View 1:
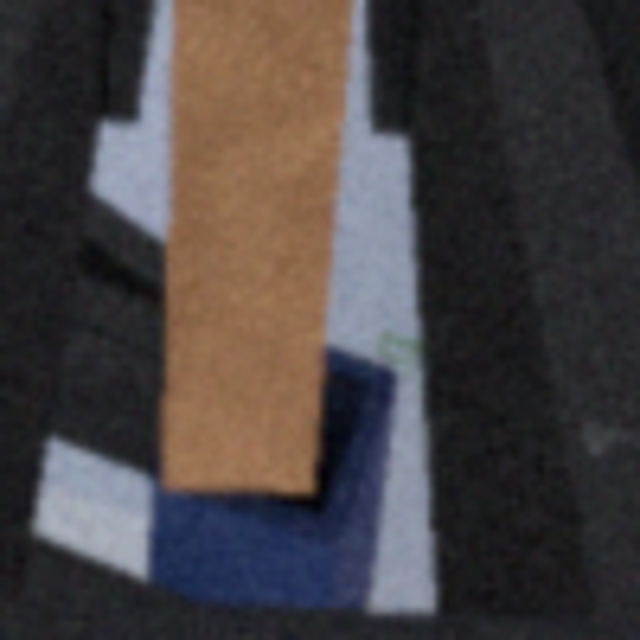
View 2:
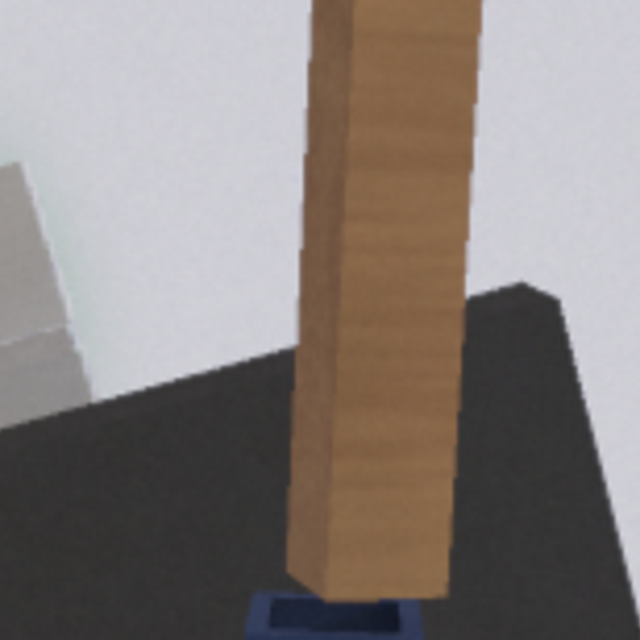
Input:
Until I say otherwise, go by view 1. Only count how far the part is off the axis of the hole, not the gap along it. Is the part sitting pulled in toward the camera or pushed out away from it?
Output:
Pulled in toward the camera, 1.2 mm.
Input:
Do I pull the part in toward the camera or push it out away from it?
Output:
Push it out away from the camera, 1.2 mm.
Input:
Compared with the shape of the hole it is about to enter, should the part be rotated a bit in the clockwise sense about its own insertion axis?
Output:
Yes
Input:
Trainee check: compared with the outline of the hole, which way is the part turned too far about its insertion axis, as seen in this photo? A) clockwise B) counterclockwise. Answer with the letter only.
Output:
B
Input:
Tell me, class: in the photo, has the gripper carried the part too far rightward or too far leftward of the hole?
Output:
It has carried it too far leftward.
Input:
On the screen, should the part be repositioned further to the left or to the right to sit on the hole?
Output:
It should be repositioned further to the right.
